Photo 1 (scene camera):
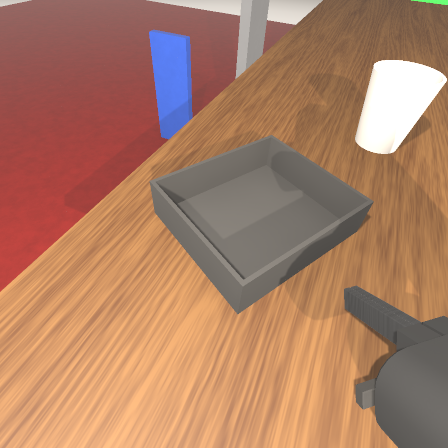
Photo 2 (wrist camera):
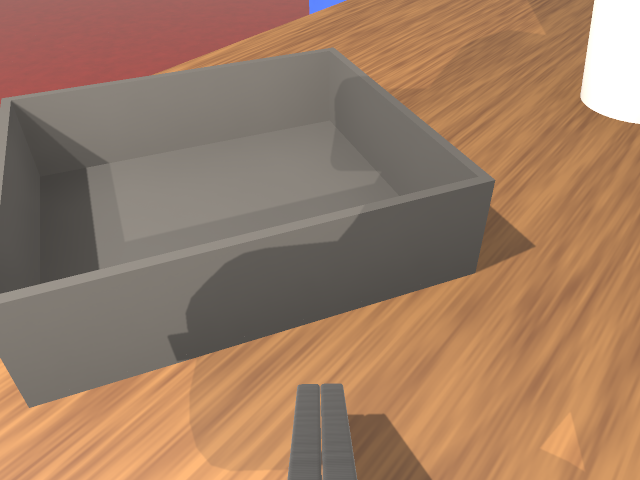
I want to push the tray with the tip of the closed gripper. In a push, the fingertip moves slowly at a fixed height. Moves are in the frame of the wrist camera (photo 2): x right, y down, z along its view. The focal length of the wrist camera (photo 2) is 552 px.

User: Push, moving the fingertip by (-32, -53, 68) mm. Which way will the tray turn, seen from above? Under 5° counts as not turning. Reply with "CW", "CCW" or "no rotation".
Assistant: no rotation

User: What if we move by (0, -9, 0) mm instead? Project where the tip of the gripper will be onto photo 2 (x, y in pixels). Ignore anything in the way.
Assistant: (320, 381)

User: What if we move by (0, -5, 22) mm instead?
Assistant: (320, 377)

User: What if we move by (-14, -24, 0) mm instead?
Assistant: (270, 324)
